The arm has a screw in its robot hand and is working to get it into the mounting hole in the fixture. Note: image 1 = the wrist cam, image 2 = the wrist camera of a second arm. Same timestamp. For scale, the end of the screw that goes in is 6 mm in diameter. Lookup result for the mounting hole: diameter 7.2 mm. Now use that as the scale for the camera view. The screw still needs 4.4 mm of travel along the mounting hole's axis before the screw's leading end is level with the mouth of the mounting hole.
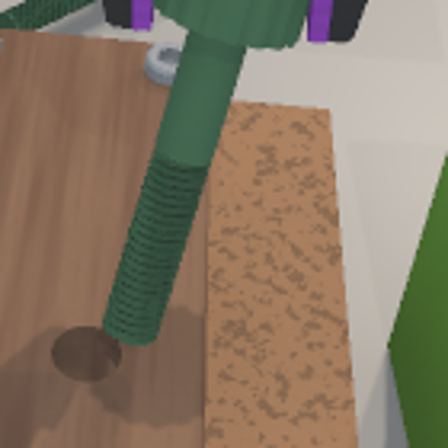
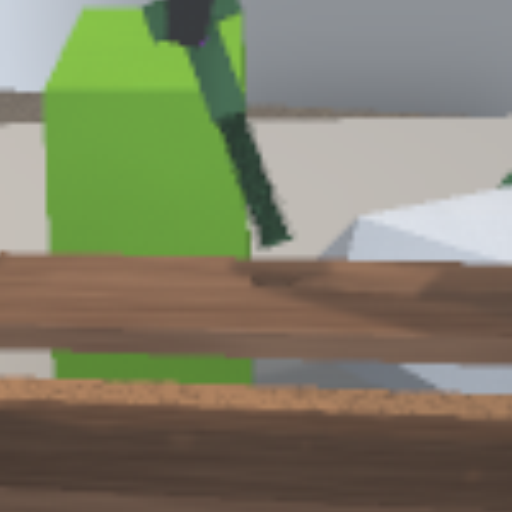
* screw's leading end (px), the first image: (129, 330)
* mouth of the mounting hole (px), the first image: (86, 353)
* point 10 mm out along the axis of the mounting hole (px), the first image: (92, 289)
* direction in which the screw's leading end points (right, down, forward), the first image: [-0.27, 0.91, 0.33]
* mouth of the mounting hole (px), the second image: (274, 280)
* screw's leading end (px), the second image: (276, 243)
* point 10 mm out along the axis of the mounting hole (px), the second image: (272, 214)
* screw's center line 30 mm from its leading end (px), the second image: (207, 54)
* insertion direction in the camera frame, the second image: [0.04, 1.00, 0.09]
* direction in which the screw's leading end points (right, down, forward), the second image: [0.32, 0.93, -0.16]
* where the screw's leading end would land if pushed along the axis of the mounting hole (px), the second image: (277, 272)
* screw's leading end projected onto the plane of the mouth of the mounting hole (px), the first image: (126, 357)
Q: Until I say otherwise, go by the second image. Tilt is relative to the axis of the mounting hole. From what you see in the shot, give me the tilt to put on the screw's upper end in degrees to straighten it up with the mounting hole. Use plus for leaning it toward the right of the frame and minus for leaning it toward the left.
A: 19°
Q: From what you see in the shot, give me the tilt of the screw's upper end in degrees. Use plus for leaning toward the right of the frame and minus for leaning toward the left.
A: -19°
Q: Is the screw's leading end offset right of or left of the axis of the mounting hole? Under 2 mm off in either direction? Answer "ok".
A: ok
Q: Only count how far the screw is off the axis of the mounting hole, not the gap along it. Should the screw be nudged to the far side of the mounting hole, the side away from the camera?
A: No
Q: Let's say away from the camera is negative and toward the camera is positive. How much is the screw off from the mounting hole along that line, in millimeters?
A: -4.1 mm
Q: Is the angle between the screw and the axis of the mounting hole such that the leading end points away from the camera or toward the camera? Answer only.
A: toward
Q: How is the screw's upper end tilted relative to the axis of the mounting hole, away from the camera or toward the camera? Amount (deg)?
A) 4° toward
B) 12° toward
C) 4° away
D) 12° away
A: D
